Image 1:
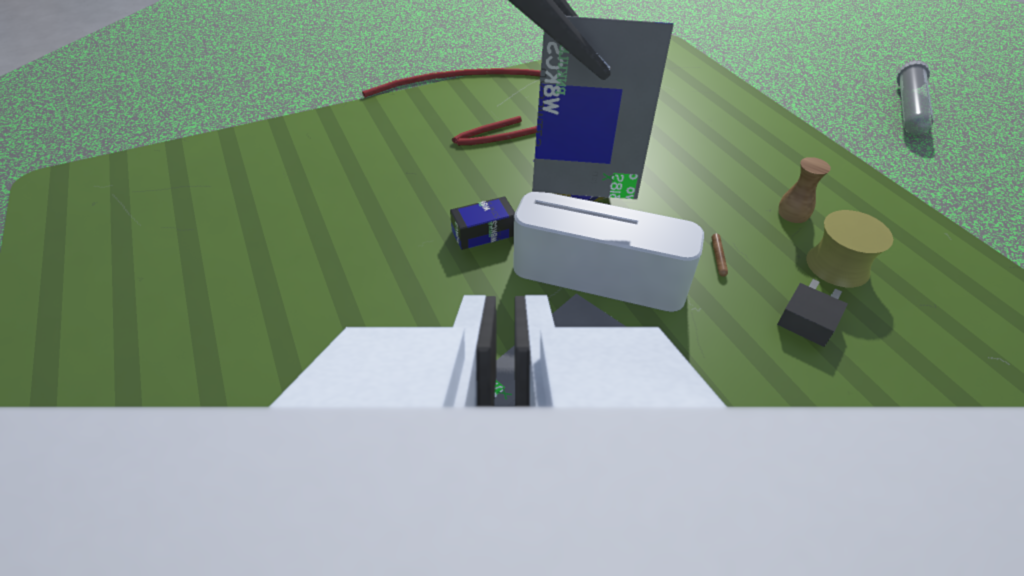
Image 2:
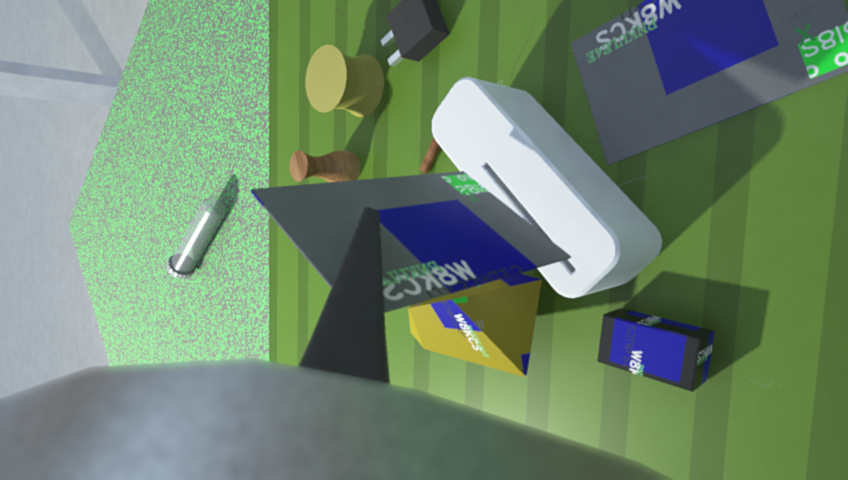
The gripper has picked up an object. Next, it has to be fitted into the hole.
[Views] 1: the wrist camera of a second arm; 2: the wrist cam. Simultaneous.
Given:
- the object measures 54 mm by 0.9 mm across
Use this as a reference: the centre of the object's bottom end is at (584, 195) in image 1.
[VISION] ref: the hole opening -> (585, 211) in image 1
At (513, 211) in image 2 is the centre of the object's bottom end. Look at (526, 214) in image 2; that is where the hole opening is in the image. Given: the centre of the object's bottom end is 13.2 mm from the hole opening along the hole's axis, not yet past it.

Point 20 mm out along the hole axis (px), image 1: (589, 181)
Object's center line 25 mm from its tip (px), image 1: (590, 151)
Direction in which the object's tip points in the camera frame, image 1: [-0.04, 0.76, 0.65]
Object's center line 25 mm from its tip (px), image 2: (465, 219)
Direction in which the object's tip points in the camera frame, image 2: [0.73, -0.14, 0.67]
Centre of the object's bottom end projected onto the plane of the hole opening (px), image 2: (533, 210)
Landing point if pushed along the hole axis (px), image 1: (582, 215)
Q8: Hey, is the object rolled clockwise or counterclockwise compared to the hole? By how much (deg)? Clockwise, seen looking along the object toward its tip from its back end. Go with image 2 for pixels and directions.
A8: 13° counterclockwise
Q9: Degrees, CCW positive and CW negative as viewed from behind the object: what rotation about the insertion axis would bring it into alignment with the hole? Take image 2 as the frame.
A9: -13°
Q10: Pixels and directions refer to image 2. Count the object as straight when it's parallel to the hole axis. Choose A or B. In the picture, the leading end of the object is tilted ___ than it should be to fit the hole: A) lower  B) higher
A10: B
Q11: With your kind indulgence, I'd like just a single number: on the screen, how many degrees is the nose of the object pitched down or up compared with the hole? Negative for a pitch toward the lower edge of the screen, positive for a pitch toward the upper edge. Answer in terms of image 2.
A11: +5°
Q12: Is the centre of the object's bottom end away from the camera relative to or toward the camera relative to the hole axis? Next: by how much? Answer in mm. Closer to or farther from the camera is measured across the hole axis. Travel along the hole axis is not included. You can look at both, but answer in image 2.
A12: 3.1 mm toward
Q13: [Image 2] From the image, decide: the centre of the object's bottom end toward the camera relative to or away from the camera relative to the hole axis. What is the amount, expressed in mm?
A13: 3.1 mm toward
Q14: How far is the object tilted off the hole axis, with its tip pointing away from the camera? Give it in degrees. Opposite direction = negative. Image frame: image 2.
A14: -5
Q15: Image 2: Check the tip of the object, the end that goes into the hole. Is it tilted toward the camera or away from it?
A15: Toward the camera
